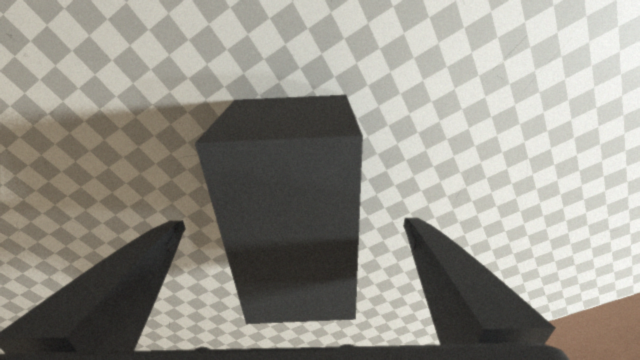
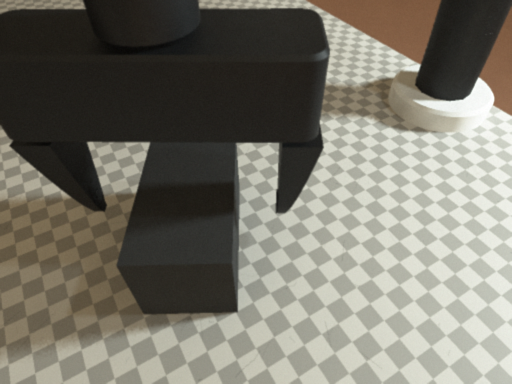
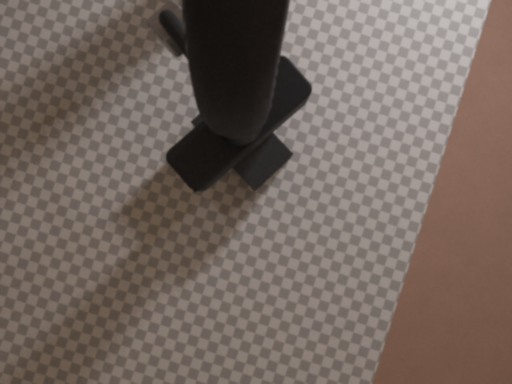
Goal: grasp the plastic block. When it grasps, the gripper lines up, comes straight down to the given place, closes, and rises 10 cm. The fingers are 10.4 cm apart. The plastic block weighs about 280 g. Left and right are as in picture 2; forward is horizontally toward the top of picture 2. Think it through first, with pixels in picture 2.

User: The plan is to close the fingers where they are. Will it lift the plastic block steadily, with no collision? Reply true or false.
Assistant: Open fingertips: [106, 208] and [275, 210]
Their height above the table: 3.7 cm
Way in: clear.
The fingers overlap it by 1.8 cm from their tips.
Width at the pads: 5.5 cm
Once gripped, the pads press on it head-on.
Weight: about 280 g
Center of mass: [192, 218], 0.3 cm horizontally from the middle of where it's gripped
The pads can hold that.
Answer: true
